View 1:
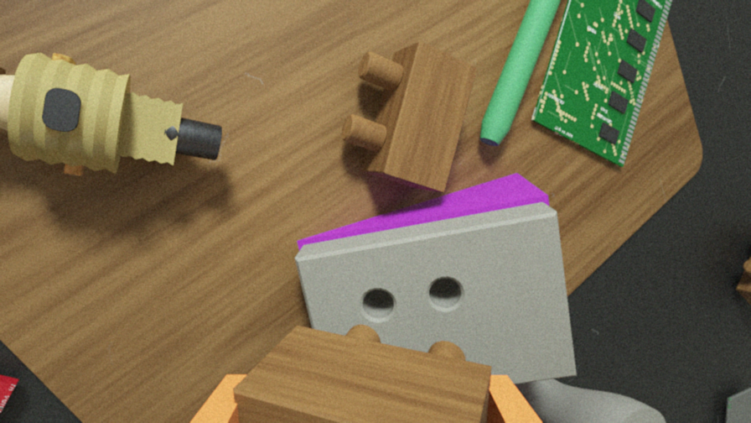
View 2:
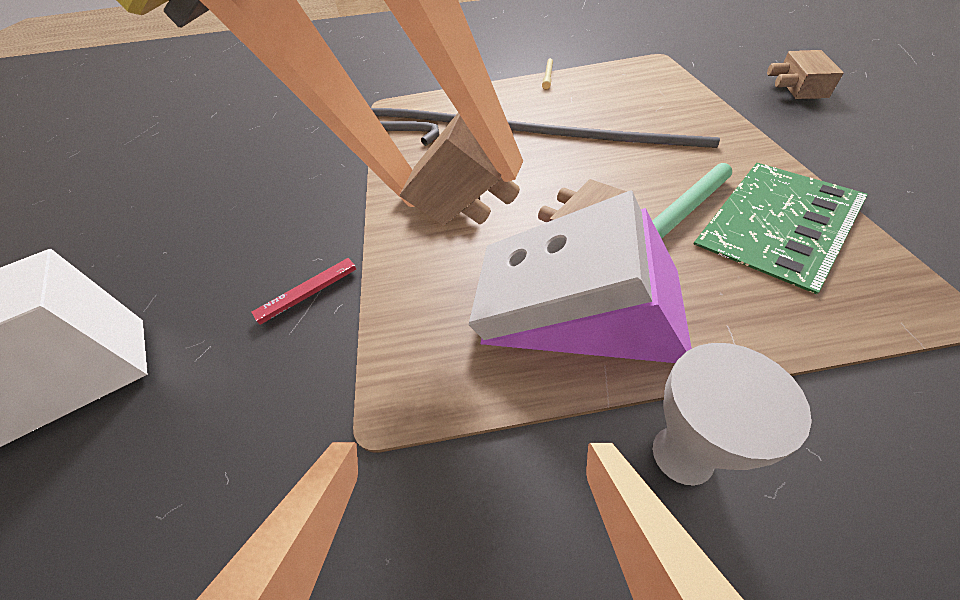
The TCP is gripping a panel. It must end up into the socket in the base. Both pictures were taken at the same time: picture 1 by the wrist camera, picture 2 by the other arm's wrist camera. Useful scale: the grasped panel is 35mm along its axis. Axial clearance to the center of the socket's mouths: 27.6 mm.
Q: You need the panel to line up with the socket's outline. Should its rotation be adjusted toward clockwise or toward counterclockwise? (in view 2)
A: It should be adjusted toward counterclockwise.
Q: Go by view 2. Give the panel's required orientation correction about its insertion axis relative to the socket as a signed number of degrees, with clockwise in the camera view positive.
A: -11.9°
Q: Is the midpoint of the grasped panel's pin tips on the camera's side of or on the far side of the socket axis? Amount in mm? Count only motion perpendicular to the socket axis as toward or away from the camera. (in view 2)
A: far side, 1.7 mm
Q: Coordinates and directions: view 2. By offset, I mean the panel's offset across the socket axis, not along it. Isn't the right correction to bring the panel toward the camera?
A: Yes
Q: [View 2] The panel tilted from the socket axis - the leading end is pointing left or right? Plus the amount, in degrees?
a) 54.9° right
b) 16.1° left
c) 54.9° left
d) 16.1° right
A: d
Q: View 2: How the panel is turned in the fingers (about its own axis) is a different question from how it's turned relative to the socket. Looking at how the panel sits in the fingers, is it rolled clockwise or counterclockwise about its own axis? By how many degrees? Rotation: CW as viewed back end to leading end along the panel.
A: counterclockwise, 1.0°
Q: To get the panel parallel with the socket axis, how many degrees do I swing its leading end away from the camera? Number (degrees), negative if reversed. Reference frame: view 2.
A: 8.5
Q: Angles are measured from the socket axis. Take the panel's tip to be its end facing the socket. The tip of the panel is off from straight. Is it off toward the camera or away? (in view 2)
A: toward
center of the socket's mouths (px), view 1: x=411, y=299
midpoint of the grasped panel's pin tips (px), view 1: x=404, y=347
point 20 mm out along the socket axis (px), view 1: x=413, y=333
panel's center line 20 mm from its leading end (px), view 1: x=373, y=404
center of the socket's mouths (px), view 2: x=535, y=251
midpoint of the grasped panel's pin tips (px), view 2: x=498, y=207
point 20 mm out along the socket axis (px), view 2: x=512, y=219
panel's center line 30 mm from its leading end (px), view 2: x=438, y=162
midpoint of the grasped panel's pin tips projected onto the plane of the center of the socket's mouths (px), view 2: x=531, y=251
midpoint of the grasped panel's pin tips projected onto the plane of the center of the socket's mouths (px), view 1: x=404, y=298
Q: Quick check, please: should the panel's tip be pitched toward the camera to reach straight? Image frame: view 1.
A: No
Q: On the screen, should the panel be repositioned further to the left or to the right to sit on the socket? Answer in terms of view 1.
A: It should be repositioned further to the right.
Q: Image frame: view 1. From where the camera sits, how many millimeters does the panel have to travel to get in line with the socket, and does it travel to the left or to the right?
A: 2.2 mm, to the right
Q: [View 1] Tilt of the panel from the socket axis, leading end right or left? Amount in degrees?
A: right, 17.9°
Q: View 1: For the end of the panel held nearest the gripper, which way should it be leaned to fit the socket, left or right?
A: right
